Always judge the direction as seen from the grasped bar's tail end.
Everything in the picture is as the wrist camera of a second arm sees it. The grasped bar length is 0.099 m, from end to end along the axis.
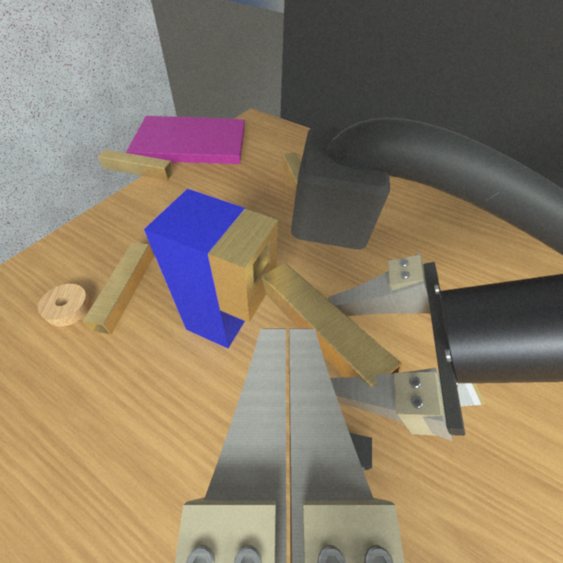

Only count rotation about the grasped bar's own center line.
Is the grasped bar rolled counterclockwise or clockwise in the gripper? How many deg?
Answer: Clockwise, 10.3 degrees
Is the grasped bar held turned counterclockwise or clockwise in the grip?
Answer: Clockwise
